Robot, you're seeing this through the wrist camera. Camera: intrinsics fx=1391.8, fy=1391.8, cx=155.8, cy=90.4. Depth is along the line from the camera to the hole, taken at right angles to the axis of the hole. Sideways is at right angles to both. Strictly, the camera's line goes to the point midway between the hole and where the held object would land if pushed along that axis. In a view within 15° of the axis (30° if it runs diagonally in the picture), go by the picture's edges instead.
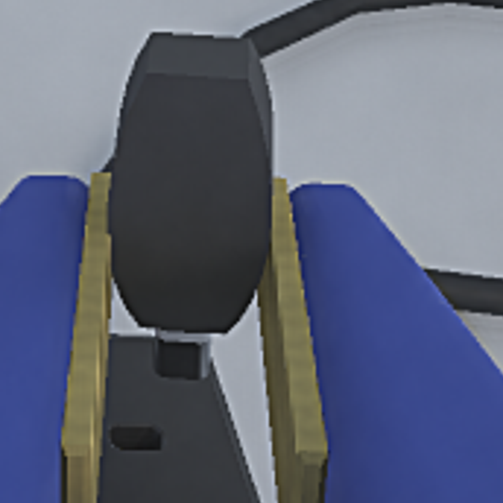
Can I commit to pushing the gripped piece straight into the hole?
No. Swing the gripped piece's rear end 16° to the right and 12° further from the camera, pivoting on its tip. Twist it 19° anticlockwise, as seen from its rear end. Shift the gripped piece 1.3 mm nearer to the camera. Then slide it straight in.
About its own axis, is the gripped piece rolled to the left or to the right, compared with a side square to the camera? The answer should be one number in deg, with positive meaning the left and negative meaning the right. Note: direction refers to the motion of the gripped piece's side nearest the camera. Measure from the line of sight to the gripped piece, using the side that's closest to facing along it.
1
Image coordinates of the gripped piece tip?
(181, 369)
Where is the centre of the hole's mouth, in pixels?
(136, 436)
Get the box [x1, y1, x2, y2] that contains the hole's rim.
[110, 424, 163, 448]
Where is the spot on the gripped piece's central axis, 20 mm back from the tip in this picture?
(191, 187)
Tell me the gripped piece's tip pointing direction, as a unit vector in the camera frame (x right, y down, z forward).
[-0.02, 0.74, 0.67]
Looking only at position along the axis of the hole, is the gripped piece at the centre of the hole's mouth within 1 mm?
No
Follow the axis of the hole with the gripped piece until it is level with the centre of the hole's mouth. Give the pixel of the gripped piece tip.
(146, 427)
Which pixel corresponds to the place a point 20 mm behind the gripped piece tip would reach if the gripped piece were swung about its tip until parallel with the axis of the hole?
(287, 186)
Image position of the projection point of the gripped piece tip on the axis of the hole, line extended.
(171, 377)
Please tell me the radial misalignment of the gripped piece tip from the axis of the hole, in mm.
1.4
